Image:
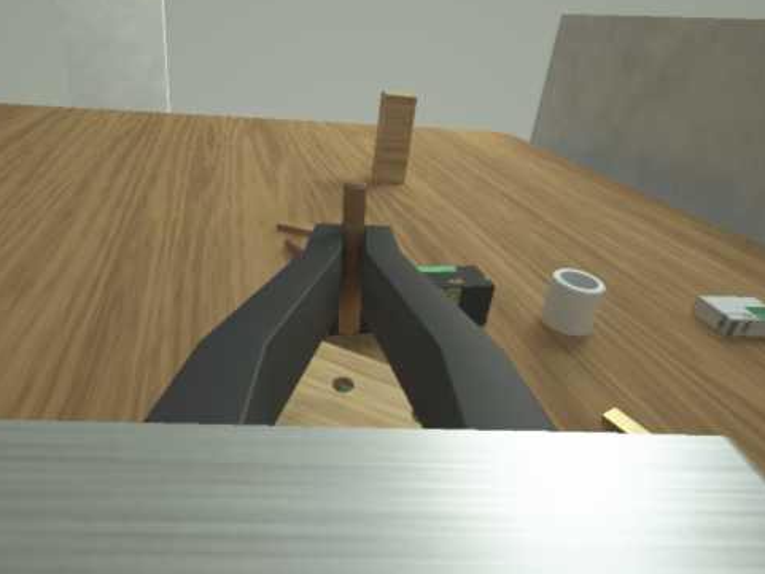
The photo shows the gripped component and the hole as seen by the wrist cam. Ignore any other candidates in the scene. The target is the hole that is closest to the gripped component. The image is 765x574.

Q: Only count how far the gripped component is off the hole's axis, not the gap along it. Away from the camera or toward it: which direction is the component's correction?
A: Toward the camera.
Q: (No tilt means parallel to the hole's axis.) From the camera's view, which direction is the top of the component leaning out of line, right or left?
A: Left
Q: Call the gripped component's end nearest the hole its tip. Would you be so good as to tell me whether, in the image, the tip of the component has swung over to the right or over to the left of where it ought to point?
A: It has swung 3° over to the right.
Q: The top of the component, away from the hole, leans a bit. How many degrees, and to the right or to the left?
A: 3° to the left
